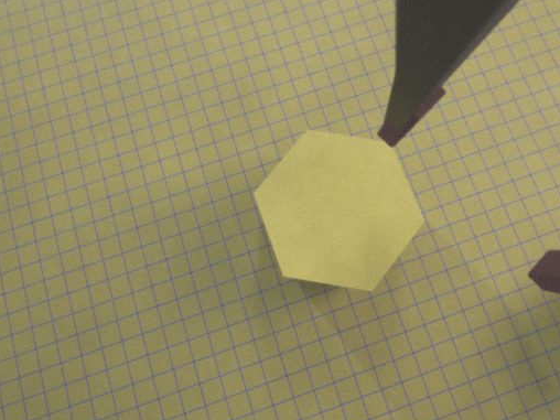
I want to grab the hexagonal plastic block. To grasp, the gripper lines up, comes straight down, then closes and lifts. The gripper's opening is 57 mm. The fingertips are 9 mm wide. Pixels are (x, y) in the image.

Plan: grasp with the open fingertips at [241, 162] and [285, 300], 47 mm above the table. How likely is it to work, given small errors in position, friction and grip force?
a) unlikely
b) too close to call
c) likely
a
